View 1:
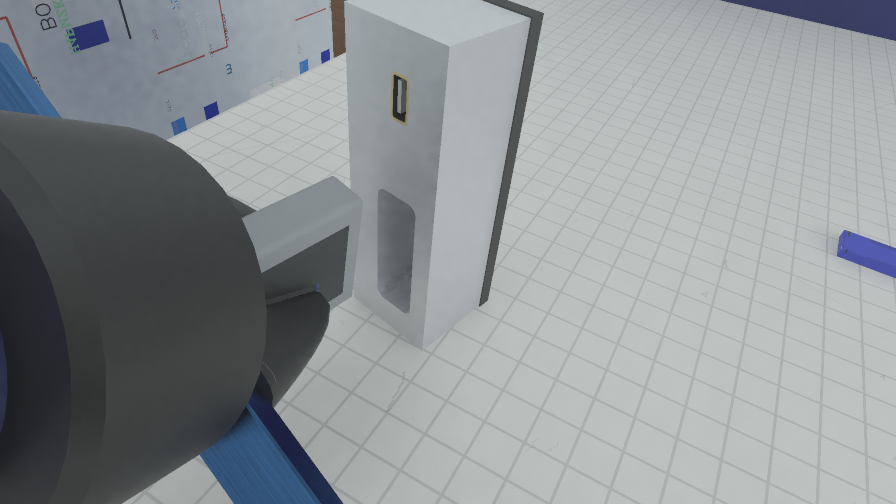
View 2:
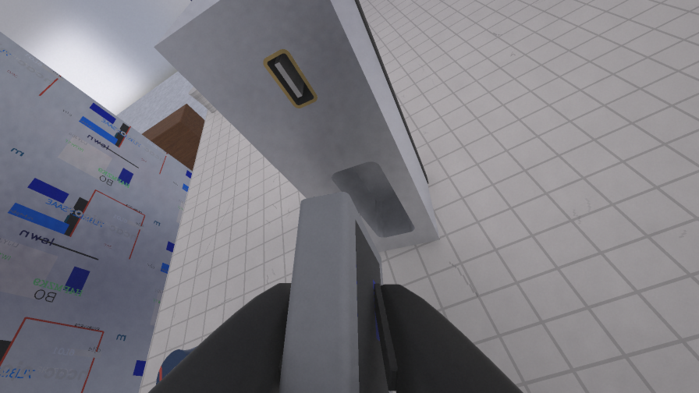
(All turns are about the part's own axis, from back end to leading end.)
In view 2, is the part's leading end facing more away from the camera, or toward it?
away

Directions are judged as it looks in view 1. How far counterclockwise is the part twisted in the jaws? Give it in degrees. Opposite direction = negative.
19

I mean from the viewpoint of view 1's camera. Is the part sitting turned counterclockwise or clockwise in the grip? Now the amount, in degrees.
counterclockwise, 19°
